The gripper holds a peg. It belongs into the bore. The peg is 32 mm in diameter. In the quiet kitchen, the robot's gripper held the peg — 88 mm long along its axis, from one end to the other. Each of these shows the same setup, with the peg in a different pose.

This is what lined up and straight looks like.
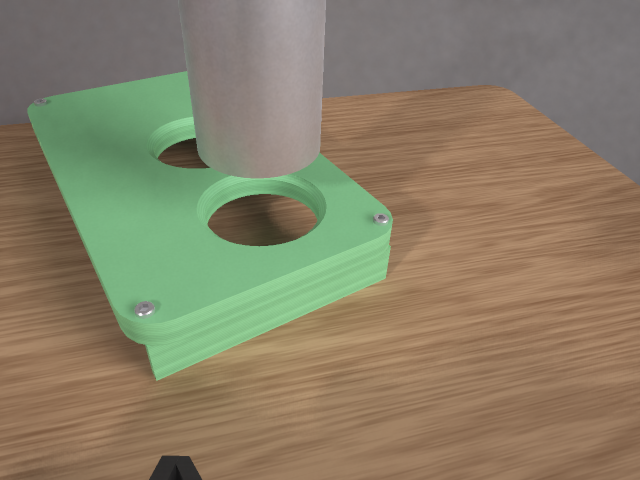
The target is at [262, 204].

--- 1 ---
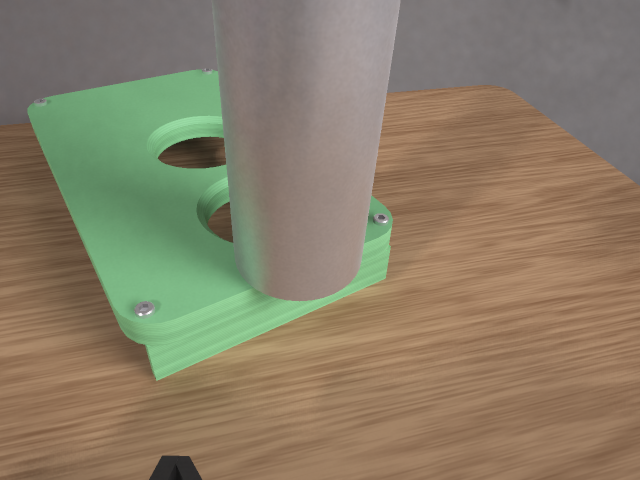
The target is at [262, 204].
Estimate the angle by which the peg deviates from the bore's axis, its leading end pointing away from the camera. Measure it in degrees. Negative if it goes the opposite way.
4
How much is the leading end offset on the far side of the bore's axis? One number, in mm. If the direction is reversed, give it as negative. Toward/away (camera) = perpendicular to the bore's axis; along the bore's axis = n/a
-22.6
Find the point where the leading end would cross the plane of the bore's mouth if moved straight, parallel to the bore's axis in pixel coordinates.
[298, 256]
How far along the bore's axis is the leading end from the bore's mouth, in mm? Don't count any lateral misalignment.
1.2 mm

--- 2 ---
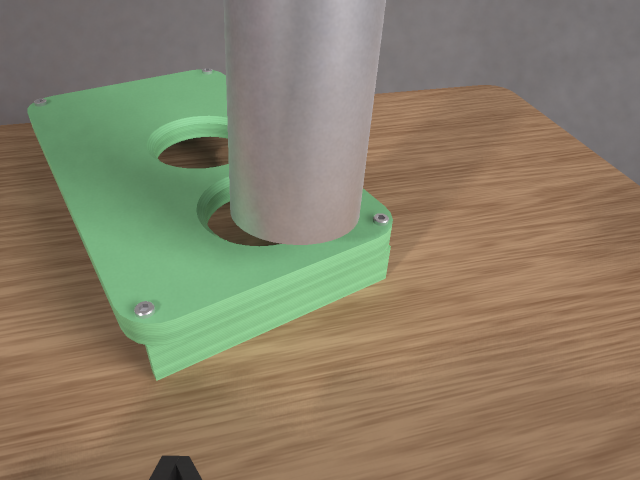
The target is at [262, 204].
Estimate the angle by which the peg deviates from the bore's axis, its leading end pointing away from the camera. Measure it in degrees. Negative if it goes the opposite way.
-7
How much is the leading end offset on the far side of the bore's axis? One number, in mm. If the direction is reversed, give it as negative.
-17.3
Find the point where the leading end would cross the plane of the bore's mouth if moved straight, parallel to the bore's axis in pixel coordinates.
[295, 242]
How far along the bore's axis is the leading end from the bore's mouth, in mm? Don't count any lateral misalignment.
10.7 mm

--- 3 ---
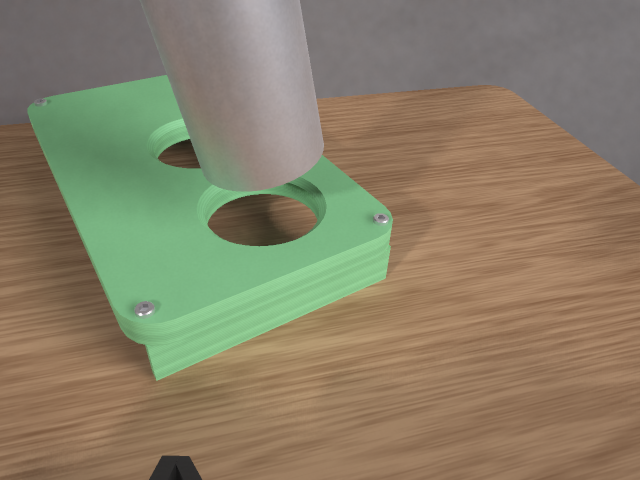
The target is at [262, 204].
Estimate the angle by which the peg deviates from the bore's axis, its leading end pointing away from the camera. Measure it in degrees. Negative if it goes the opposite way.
1
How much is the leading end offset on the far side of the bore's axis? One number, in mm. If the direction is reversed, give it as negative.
-3.9
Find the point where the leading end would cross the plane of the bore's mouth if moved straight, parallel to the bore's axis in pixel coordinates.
[265, 212]
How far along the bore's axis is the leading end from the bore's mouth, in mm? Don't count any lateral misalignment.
18.8 mm

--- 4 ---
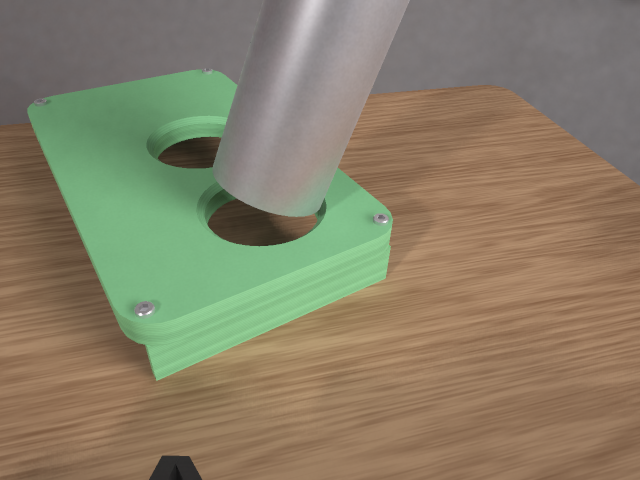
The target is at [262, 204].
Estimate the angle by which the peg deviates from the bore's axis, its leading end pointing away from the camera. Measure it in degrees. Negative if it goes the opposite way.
-7
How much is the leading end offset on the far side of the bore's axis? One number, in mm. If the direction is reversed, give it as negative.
1.1
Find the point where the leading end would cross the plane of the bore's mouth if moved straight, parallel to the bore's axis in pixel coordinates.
[268, 202]
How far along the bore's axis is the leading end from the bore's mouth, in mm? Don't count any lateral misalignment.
5.9 mm

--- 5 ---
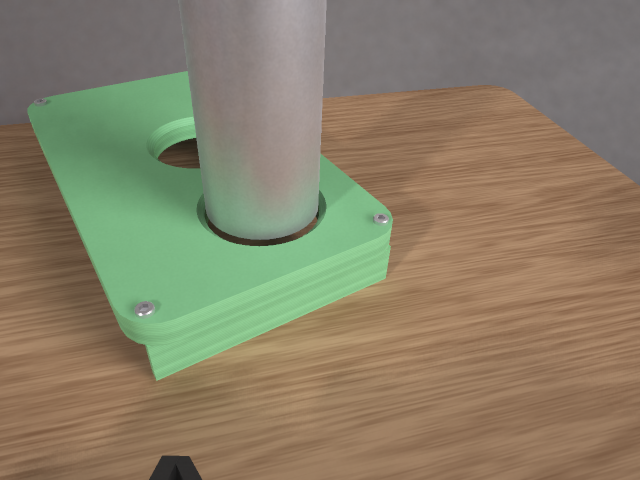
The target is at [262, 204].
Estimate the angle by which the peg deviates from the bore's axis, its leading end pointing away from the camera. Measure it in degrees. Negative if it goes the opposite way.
0
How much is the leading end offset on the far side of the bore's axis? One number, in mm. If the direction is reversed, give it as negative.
0.0
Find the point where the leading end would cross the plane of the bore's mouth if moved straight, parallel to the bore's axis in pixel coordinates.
[262, 204]
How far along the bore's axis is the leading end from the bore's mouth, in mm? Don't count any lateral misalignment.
0.2 mm

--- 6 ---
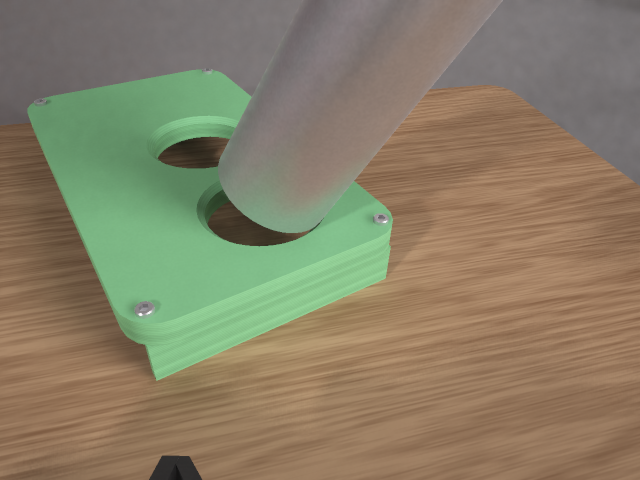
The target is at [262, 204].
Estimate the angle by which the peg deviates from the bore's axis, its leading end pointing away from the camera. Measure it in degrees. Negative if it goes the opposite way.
14
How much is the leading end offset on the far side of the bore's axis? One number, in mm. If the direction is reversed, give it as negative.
-3.4
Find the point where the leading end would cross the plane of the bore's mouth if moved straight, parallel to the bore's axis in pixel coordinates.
[275, 211]
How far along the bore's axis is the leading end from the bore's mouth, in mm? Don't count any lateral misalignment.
9.0 mm

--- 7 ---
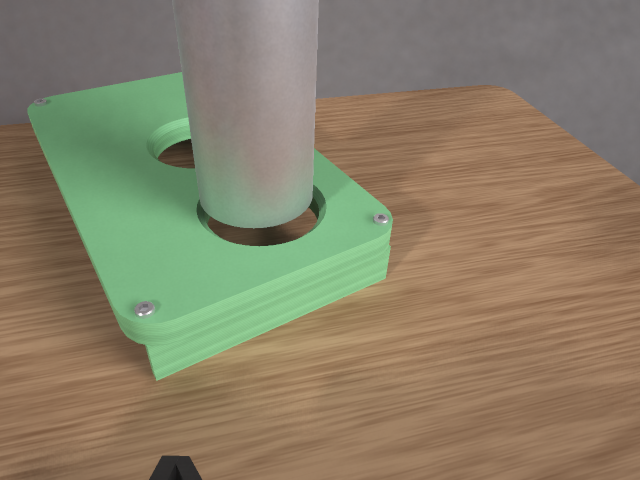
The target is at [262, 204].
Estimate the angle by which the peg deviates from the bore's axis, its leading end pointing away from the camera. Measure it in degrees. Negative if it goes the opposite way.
0
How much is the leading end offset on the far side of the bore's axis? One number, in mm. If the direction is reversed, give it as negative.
1.6
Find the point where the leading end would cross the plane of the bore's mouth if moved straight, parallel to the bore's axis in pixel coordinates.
[257, 201]
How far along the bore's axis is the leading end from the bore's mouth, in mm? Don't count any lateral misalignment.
2.8 mm
